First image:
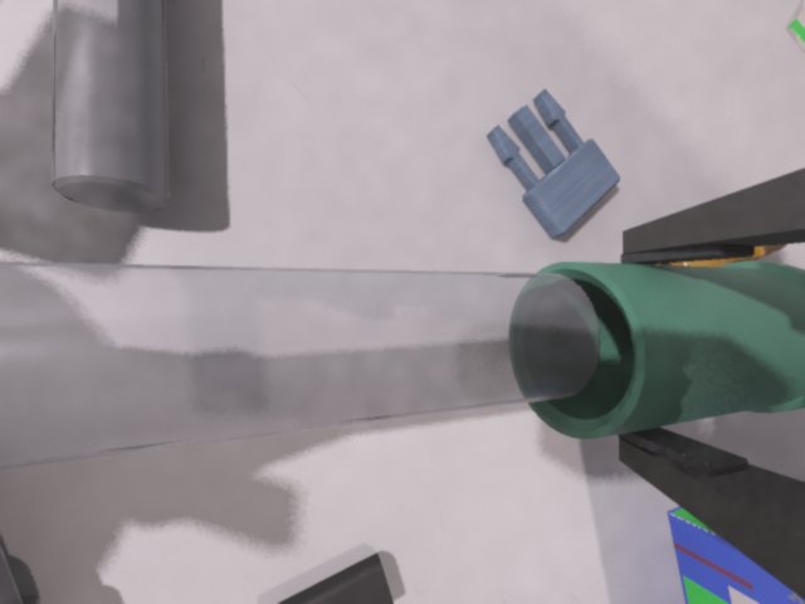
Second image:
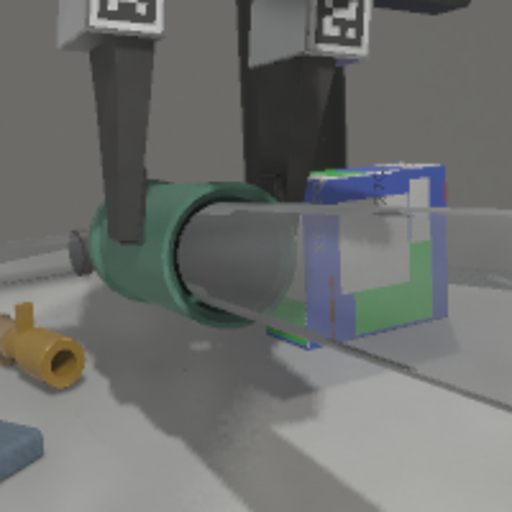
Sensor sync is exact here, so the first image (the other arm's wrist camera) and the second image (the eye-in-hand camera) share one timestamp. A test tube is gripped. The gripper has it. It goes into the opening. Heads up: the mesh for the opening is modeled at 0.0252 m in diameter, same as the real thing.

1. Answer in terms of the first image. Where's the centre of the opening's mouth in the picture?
(561, 348)
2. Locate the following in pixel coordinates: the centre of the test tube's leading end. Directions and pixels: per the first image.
(552, 334)
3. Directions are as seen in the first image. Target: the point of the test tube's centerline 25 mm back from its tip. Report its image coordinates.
(422, 341)
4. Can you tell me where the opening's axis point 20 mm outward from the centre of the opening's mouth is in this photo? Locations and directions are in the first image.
(464, 354)
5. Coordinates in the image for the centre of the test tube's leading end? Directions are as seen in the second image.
(225, 254)
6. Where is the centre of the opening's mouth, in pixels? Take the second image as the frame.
(231, 255)
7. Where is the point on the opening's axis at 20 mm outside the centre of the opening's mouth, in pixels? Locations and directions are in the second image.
(277, 263)
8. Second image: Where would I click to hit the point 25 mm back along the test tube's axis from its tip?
(284, 265)
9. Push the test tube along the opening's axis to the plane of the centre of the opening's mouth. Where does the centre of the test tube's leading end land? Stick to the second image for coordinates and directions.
(220, 253)
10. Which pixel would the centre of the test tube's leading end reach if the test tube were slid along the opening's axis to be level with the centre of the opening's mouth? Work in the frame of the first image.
(563, 334)
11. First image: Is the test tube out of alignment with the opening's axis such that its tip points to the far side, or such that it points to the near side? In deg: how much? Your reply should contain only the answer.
0 degrees
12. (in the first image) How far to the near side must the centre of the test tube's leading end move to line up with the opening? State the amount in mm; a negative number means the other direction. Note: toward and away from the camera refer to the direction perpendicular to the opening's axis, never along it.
-0.8
